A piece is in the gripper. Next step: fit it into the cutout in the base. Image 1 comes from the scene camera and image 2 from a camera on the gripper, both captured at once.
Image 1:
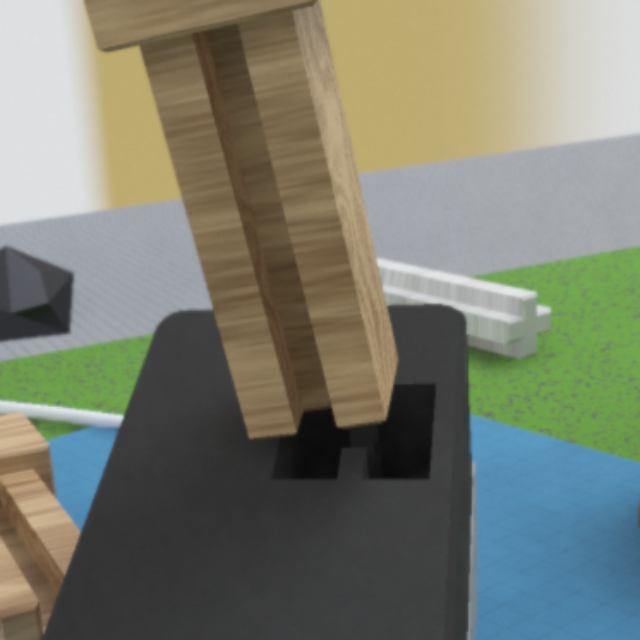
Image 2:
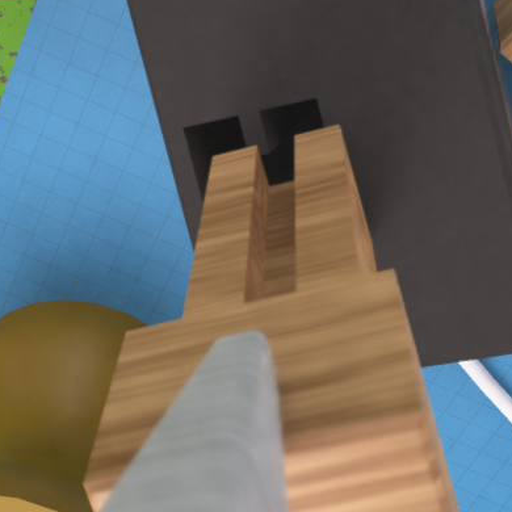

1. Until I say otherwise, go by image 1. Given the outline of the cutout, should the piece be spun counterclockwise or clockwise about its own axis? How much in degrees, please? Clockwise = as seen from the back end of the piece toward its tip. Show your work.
Across its tip, its midline runs from (268, 410) to (387, 394)
Matched to the cutout, that would run from (268, 410) to (387, 394)
So it's rolled about 0°
=> 0°
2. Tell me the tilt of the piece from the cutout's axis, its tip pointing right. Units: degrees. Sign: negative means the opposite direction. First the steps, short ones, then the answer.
Tip at (327, 402)
50 mm back along its center line: (269, 170)
If it were straight, that would be at (301, 184)
The difference has a component of 31.4 px left
At about 5.38 px/mm, that's 31.4 / 5.38 = 5.8 mm
Its back end leans asin(5.8 / 50) = 7° that way, so its tip points right
=> 7
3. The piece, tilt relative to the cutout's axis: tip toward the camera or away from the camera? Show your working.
If it were straight, the piece would be seen about 53° from end-on
It's seen about 65° from end-on
Its back end leans 65 - 53 = 12° away from the camera, so its tip points toward the camera
=> toward
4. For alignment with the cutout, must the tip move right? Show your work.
Tip at (327, 402), cutout at (356, 429)
Gap along the axis ≈ 4.2 mm
Pushed straight in, it lands at (329, 418)
Its miss has a component of 25.8 px left
Scale that way ≈ 4.87 px/mm
Offset = 25.8 / 4.87 = 5.3 mm
=> yes
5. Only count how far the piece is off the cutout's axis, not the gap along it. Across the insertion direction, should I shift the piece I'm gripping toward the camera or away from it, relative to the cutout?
I should shift it toward the camera.
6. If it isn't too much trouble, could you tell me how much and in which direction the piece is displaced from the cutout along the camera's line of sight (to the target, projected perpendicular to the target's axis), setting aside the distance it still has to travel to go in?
4.7 mm away from the camera
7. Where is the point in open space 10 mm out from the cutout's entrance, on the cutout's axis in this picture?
(352, 390)
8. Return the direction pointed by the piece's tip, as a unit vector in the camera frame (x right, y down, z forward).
[0.24, 0.88, 0.42]
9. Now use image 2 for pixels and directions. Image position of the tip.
(292, 197)
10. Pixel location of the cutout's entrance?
(266, 180)
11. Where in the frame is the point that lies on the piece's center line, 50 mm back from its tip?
(293, 310)
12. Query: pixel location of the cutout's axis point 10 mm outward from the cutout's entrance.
(256, 192)
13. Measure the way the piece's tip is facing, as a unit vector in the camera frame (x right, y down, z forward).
[0.06, -0.28, 0.96]
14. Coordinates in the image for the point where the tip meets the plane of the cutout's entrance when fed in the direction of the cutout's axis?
(296, 192)
